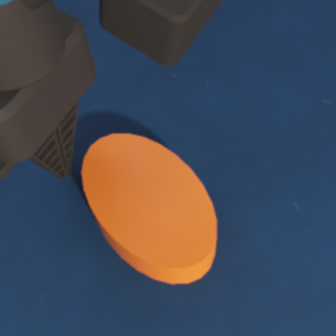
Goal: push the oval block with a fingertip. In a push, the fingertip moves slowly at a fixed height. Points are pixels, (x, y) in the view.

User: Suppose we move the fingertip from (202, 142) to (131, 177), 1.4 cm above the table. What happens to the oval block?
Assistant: It slides, and turns counterclockwise by about 30° (seen from above).
